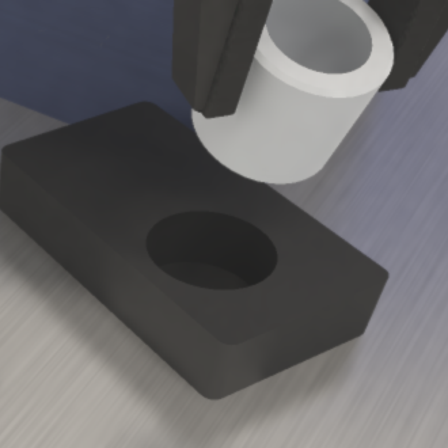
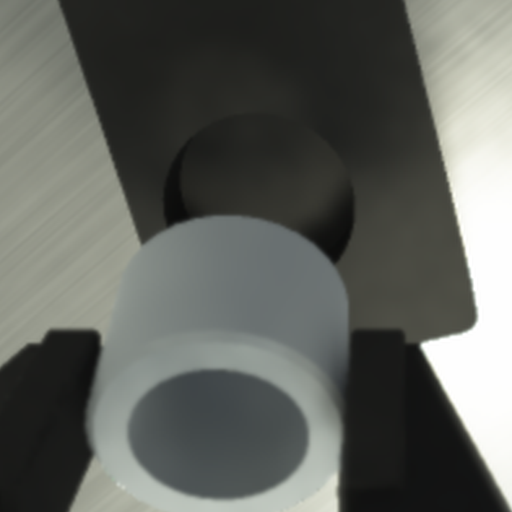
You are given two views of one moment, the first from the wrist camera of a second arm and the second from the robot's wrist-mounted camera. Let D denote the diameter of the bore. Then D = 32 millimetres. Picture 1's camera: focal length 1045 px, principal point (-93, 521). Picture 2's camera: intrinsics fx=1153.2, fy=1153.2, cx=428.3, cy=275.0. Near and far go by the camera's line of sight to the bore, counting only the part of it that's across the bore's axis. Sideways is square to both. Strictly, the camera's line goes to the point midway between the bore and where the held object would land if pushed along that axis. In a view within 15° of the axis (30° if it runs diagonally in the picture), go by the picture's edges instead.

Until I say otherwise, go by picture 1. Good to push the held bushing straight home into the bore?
No. Tilt the held bushing's tail end 13 degrees to the left and 13 degrees further from the camera, pivoting on its leading end. Shift the held bushing 4 mm to the left and 4 mm further from the camera. Then slide it straight in.
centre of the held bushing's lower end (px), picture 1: (262, 125)
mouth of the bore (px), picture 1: (211, 248)
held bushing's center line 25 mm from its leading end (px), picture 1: (319, 31)
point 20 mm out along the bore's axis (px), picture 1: (231, 176)
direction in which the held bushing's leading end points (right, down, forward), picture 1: [-0.13, 0.39, 0.91]
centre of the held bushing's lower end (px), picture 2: (233, 311)
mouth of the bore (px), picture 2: (259, 207)
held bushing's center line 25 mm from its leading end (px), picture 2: (219, 437)
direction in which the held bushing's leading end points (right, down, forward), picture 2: [-0.07, -0.59, 0.81]
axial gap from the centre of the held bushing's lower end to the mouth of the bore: 36 mm
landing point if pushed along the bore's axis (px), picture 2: (263, 238)
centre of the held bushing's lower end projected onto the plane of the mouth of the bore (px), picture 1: (223, 261)
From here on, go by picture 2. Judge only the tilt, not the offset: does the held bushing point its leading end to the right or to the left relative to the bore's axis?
left
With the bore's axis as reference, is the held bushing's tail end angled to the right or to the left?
right
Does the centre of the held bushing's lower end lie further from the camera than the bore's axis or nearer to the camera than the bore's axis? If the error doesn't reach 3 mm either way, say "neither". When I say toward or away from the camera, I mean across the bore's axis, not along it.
further
